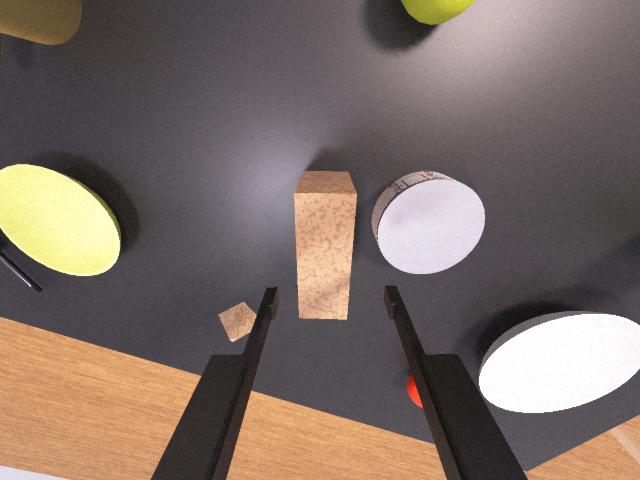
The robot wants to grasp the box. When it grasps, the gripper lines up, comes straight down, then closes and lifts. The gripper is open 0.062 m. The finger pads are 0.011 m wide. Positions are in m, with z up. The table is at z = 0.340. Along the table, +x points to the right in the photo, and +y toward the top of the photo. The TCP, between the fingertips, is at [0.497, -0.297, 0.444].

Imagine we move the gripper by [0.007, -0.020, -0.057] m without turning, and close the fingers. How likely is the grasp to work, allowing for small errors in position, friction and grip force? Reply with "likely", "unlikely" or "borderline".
borderline
